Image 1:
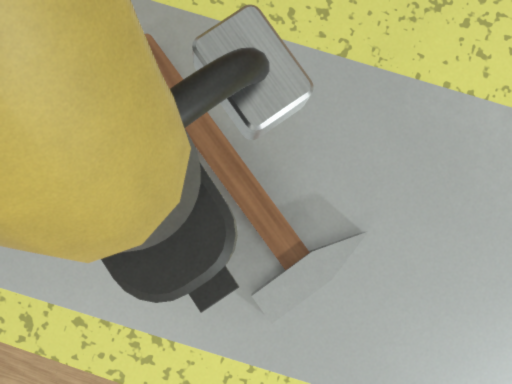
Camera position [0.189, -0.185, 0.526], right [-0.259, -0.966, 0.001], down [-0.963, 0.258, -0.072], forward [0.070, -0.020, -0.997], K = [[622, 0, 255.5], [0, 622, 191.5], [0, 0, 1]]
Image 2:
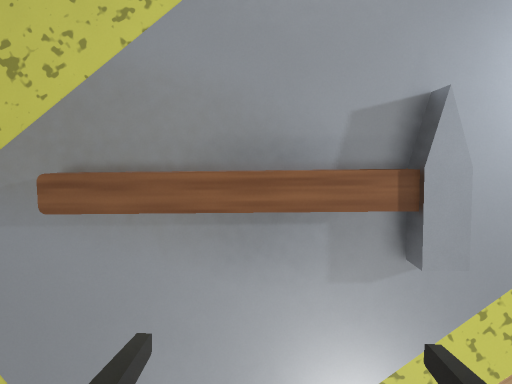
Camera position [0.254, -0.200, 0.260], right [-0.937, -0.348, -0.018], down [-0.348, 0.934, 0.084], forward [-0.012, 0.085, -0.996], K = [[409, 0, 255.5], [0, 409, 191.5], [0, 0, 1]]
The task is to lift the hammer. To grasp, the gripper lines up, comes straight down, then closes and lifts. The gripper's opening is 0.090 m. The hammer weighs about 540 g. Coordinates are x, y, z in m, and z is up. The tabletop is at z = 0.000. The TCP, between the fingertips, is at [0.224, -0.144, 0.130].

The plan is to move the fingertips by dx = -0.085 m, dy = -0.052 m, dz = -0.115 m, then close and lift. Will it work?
Yes.

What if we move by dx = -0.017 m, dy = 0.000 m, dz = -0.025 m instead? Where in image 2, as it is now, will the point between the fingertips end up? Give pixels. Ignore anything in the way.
[323, 332]

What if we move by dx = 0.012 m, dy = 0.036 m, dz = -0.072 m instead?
[232, 338]

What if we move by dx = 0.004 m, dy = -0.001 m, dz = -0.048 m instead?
[274, 294]

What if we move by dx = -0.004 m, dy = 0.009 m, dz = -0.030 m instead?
[284, 336]
